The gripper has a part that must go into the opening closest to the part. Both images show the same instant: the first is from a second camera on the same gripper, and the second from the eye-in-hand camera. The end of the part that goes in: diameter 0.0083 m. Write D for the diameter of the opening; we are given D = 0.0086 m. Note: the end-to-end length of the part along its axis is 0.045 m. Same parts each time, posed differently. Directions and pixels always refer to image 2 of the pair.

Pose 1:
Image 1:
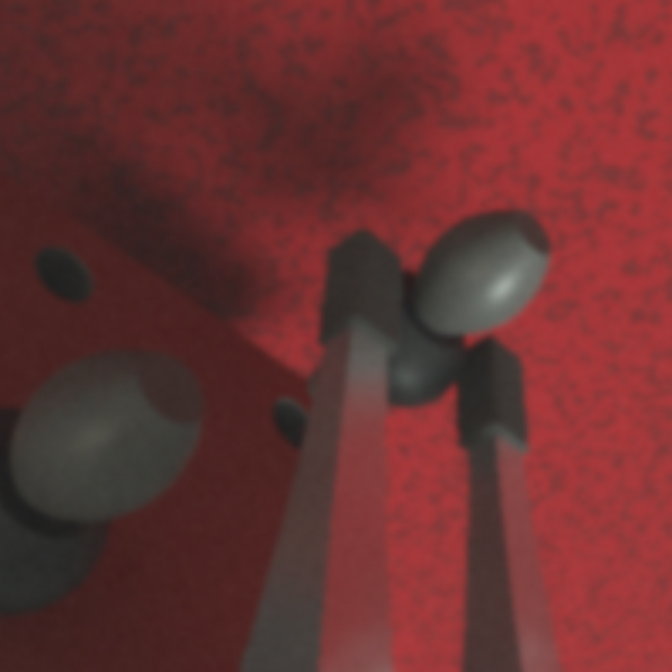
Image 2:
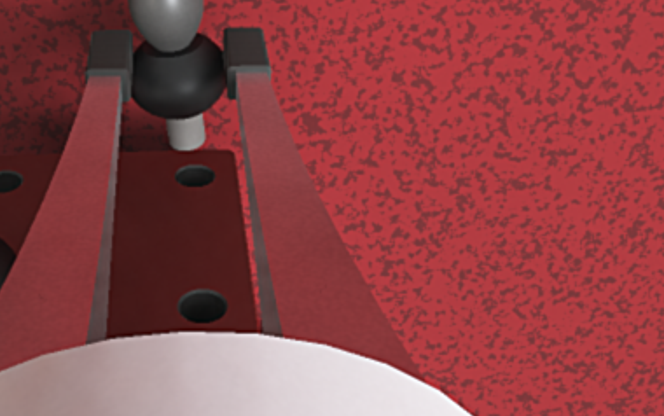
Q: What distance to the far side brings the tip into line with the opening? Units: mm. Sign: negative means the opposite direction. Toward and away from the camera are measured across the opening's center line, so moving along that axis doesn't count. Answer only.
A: -0.2
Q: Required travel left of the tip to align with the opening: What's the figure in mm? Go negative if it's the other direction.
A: -1.6
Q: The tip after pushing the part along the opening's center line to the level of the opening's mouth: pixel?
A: [188, 175]

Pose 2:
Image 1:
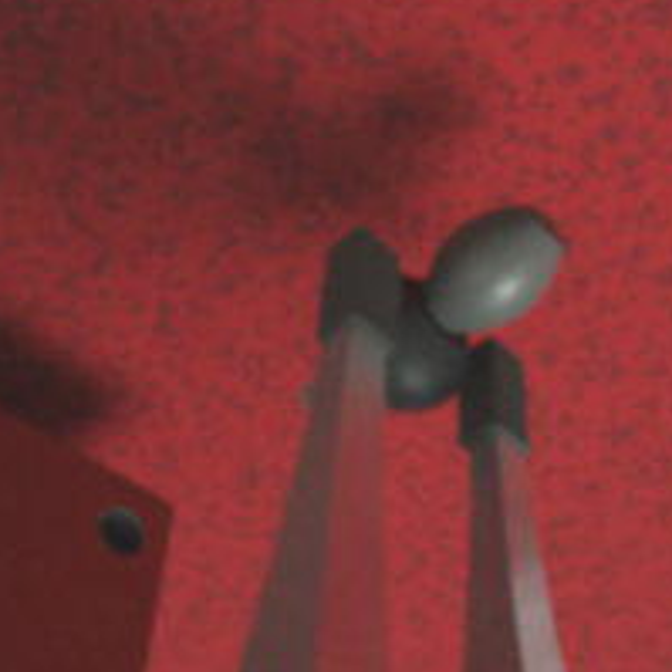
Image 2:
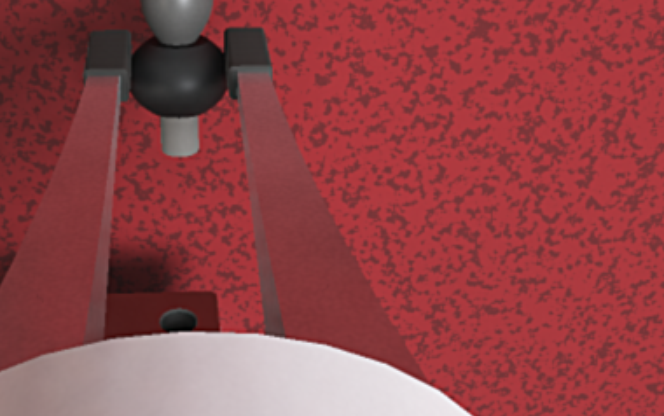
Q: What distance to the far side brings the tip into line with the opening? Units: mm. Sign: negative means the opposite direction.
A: 0.7
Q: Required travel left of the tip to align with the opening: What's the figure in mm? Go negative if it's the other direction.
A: 1.4
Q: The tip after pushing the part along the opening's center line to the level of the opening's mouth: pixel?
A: [184, 323]

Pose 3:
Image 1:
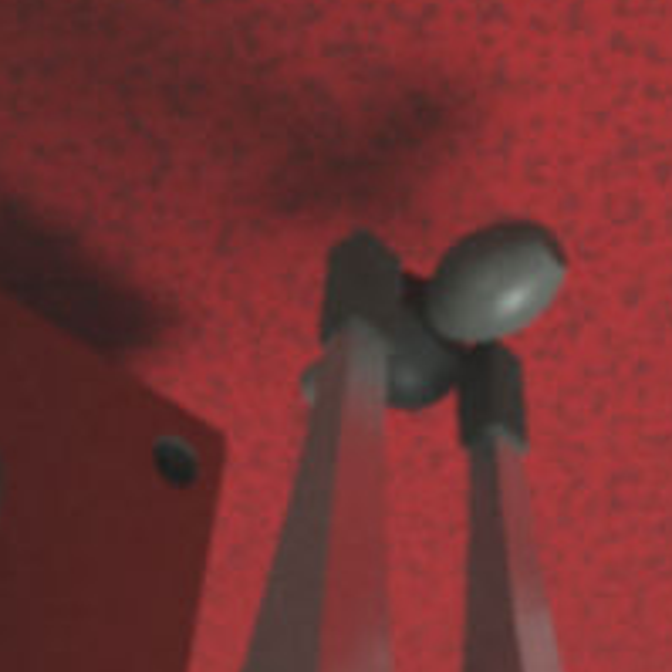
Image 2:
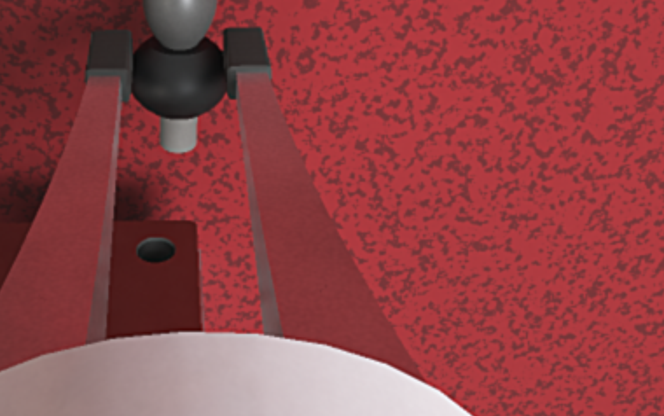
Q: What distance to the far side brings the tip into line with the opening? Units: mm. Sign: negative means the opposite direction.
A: -3.5
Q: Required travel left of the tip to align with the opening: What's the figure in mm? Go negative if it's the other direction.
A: 5.5
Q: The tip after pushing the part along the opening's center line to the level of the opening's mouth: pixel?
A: [178, 239]

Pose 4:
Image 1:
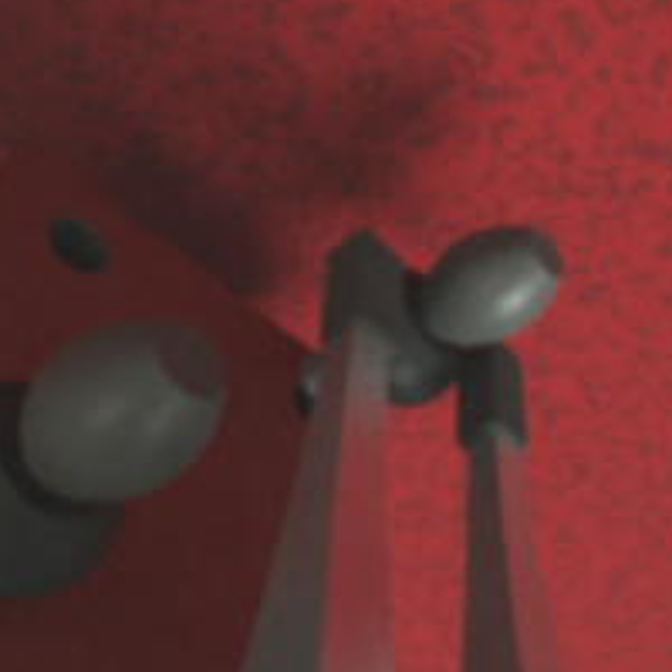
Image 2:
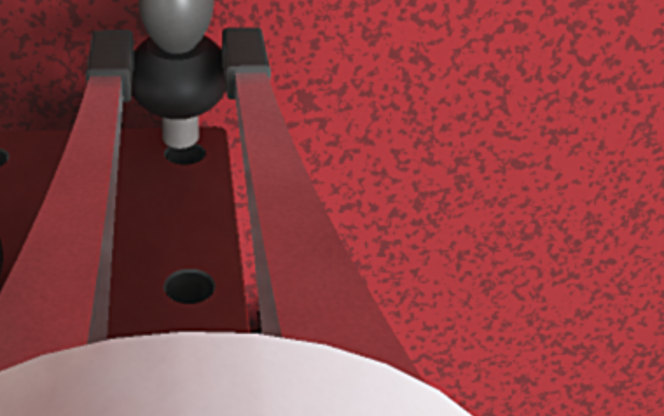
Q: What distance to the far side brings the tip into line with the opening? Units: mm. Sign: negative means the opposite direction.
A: -3.8
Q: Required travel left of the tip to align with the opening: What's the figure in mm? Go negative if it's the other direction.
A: -1.0
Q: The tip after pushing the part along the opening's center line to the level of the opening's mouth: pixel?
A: [180, 144]

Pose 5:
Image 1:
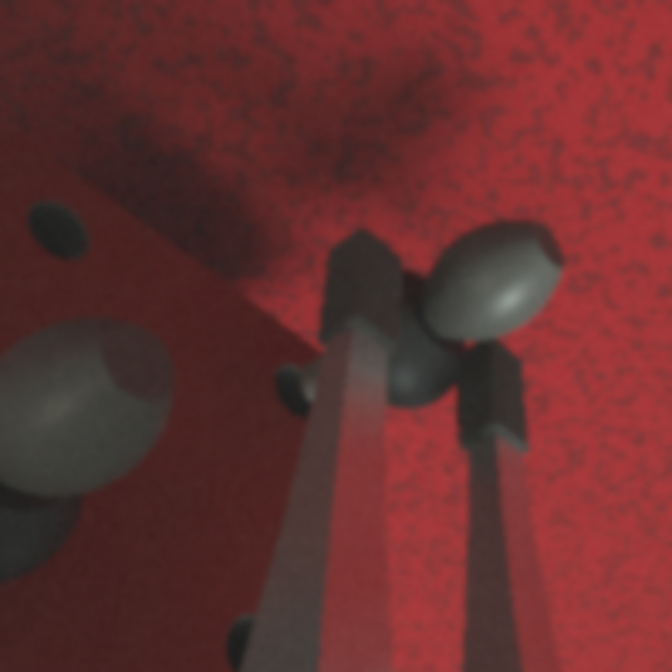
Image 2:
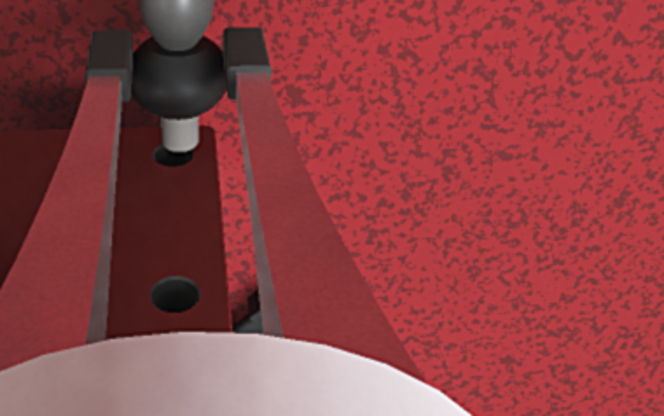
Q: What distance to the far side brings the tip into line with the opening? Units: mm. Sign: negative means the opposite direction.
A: 0.2
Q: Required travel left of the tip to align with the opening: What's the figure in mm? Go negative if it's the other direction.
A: 1.6
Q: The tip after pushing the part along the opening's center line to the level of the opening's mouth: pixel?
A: [180, 154]
